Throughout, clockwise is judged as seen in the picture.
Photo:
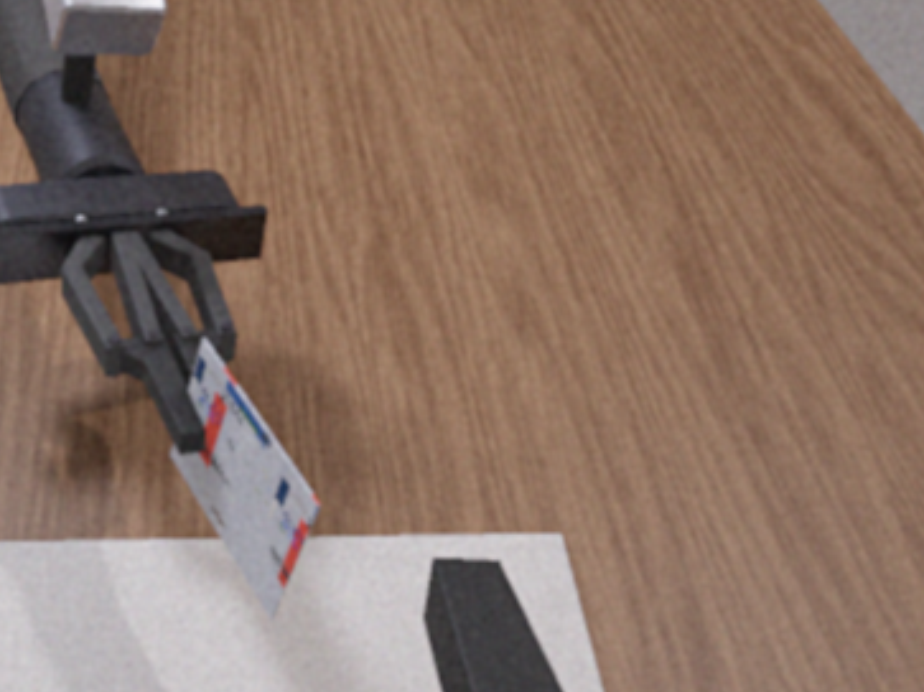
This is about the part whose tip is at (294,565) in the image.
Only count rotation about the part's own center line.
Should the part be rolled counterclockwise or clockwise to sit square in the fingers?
Counterclockwise
